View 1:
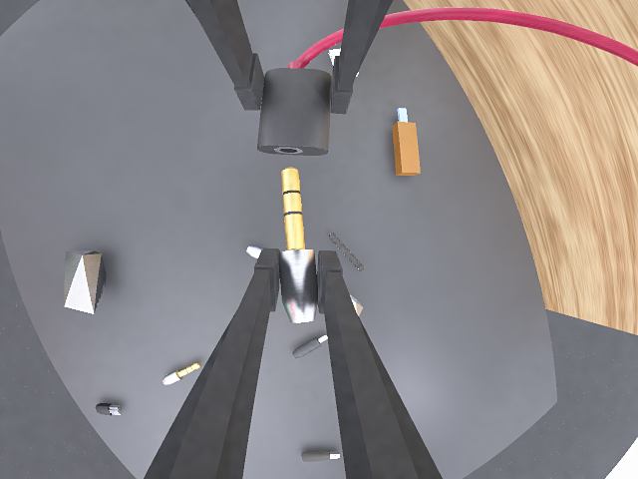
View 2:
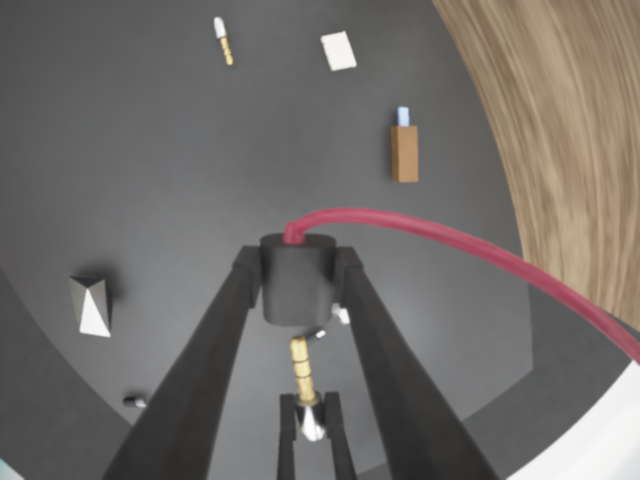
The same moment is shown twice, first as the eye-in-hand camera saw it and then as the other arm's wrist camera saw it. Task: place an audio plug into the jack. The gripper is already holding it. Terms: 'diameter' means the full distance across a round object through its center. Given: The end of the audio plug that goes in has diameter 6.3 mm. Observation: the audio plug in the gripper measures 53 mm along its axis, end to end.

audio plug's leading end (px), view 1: (289, 169)
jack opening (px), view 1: (288, 150)
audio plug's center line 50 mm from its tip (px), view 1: (301, 311)
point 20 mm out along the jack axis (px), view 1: (285, 202)
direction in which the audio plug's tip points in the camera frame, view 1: [-0.10, -0.98, 0.16]
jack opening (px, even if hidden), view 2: (293, 315)
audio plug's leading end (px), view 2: (296, 337)
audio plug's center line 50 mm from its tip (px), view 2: (313, 430)
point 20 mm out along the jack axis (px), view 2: (294, 353)
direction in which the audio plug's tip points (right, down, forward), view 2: [-0.12, -0.99, -0.11]
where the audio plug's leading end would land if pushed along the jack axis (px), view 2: (296, 321)
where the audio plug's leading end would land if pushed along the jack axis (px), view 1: (291, 148)
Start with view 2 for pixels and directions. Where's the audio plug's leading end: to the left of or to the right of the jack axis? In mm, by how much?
right, 1 mm
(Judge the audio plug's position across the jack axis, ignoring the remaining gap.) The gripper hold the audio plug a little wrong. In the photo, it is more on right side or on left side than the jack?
Right side
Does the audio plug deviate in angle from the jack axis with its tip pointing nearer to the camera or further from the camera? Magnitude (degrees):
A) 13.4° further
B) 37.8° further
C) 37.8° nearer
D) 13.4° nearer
A
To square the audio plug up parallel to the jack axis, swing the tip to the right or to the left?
right
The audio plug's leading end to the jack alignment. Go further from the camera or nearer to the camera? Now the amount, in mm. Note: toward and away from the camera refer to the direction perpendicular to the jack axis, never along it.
further, 4 mm
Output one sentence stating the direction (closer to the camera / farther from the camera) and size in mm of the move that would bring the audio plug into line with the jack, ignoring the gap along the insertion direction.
Move it 4 mm farther from the camera.
